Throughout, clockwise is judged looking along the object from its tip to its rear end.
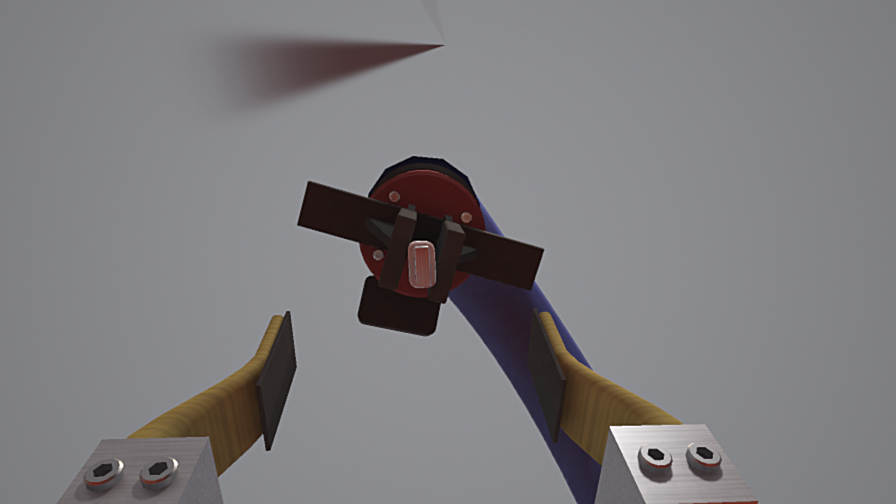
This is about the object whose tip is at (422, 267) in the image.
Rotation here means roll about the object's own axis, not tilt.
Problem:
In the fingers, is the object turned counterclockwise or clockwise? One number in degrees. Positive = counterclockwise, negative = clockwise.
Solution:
19

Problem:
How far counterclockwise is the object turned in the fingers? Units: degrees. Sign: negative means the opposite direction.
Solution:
19
